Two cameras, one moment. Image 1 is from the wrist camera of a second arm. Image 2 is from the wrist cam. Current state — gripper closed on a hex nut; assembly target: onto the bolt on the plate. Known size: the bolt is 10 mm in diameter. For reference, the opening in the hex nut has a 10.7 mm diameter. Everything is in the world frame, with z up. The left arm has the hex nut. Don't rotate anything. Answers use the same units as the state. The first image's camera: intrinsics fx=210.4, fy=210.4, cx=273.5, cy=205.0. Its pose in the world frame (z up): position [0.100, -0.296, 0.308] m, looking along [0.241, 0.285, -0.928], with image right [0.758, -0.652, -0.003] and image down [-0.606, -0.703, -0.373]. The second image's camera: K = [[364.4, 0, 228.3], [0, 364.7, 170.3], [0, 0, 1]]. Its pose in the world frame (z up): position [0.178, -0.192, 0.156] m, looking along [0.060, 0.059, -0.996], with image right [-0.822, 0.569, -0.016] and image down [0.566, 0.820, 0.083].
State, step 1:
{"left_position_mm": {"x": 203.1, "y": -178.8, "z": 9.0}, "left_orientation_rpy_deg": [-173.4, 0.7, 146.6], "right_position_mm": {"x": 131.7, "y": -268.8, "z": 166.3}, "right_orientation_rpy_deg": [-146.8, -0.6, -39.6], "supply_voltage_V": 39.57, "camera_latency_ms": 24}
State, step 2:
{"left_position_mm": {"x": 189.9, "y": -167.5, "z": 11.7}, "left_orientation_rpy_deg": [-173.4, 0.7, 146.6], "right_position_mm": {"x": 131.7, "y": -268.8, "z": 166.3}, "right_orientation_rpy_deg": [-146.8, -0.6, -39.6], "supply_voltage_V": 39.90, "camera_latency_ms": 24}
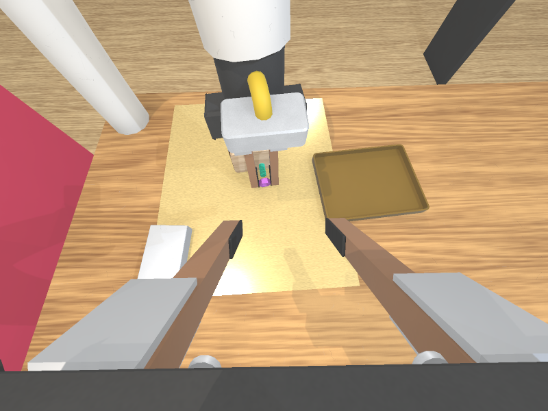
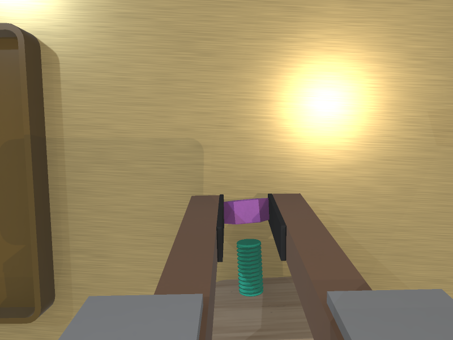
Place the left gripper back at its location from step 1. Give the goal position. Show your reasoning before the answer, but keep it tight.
Now at {"x": 189.9, "y": -167.5, "z": 11.7}
Move by {"x": 13.2, "y": -11.3, "z": -2.7}
x: 189.9 + 13.2 = 203.1
y: -167.5 - 11.3 = -178.8
z: 11.7 - 2.7 = 9.0
Answer: {"x": 203.1, "y": -178.8, "z": 9.0}
